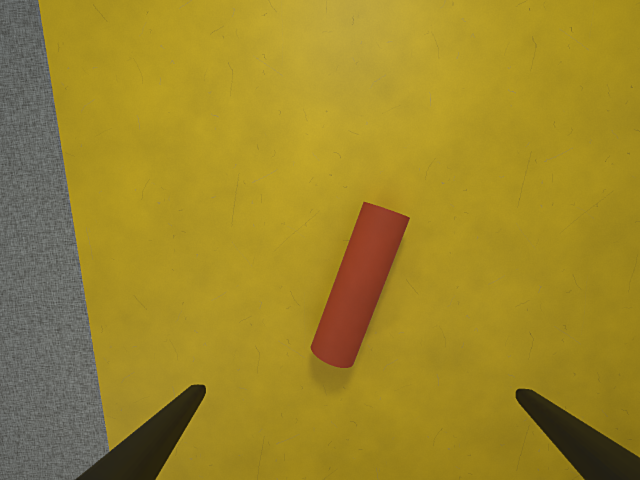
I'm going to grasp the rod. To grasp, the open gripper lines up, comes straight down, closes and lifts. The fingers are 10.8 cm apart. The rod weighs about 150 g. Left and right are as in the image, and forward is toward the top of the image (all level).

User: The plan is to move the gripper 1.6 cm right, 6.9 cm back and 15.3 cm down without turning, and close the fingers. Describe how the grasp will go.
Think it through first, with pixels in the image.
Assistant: Open fingertips: [296, 360] and [423, 362]
Their height above the table: 2.4 cm
Way in: clear.
The fingers overlap it by 1.5 cm from their tips.
They only catch its edge, so the first finger pushes it aside.
Answer: A finger catches its edge, and pushes it aside.

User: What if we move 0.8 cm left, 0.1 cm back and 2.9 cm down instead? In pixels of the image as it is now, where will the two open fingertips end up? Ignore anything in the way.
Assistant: [213, 353] and [459, 356]

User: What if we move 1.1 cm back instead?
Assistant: [207, 419] and [513, 424]

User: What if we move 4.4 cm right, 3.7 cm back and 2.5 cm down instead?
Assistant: [328, 437] and [578, 442]

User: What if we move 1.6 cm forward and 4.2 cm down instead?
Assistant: [238, 307] and [466, 308]

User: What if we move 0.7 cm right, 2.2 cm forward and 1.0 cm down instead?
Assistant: [232, 320] and [523, 322]

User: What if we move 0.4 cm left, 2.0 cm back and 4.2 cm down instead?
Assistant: [232, 377] and [453, 380]

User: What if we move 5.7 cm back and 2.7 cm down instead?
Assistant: [234, 470] and [471, 475]
